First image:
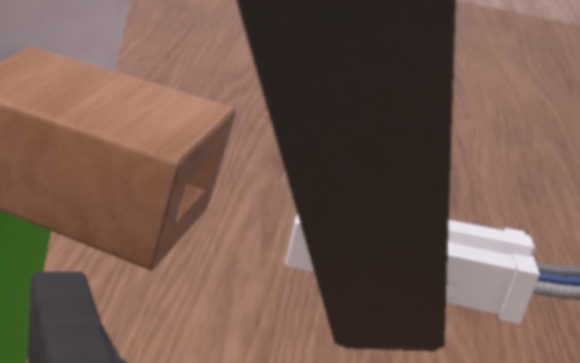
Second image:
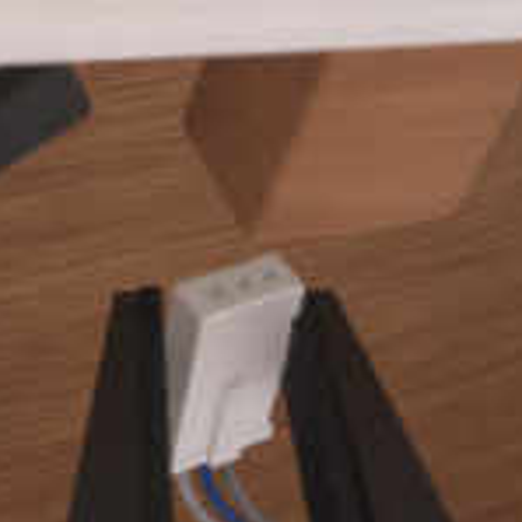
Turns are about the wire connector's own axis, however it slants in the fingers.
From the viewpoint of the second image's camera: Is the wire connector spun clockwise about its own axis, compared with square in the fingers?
no
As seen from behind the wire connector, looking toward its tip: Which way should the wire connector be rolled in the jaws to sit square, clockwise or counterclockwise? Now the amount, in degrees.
counterclockwise, 28°
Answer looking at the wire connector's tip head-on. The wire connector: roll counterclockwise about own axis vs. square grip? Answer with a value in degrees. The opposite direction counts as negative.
28
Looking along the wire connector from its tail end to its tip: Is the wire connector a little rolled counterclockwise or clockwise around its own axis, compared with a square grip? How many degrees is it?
clockwise, 28°
